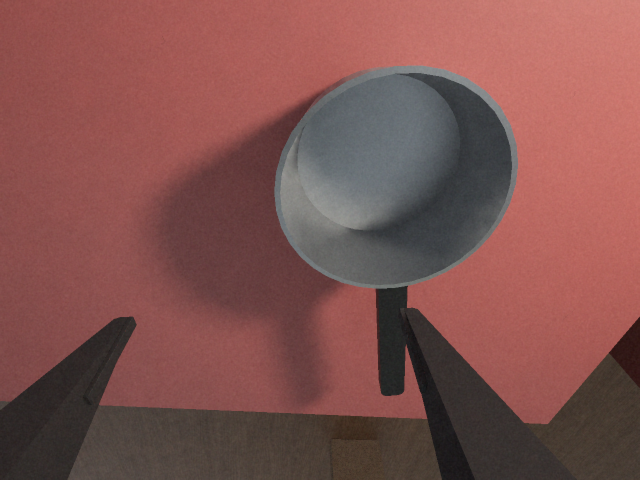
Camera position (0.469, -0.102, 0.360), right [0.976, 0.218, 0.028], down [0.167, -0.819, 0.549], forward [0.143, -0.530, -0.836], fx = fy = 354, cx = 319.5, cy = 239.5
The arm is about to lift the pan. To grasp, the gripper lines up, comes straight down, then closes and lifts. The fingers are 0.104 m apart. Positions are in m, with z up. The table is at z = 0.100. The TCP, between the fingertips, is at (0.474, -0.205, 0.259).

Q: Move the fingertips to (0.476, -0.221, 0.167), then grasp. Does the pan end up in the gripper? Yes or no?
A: No

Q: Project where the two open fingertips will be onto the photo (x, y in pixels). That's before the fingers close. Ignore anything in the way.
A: (199, 231) and (362, 227)

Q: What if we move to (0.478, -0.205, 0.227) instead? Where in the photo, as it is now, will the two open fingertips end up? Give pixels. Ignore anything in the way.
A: (171, 271) and (392, 264)

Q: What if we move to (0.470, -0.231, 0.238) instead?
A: (148, 325) and (364, 318)

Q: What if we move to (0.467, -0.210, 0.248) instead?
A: (130, 307) and (375, 299)

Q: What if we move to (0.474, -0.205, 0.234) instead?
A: (157, 280) and (386, 273)
